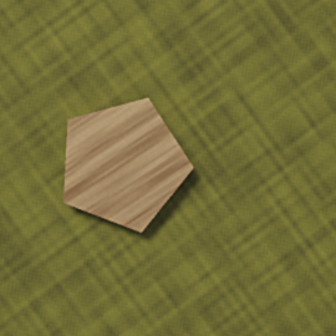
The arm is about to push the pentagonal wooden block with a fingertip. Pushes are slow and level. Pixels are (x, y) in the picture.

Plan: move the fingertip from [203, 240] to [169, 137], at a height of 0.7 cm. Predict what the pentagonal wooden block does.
It slides, and turns counterclockwise by about 35° (seen from above).
